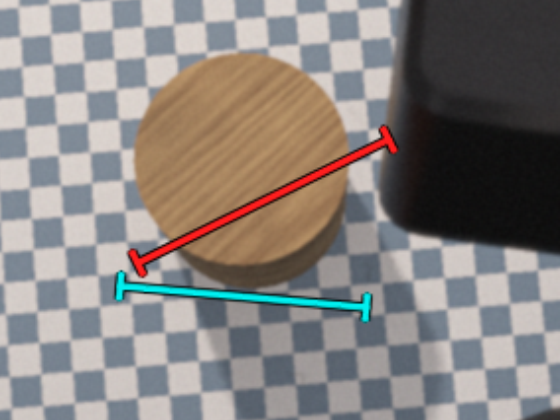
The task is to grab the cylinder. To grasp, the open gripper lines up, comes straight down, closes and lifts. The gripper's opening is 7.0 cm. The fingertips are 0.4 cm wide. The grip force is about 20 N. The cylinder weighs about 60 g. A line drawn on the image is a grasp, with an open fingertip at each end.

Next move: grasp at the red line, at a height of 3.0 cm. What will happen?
It's held firmly, and lifts cleanly.
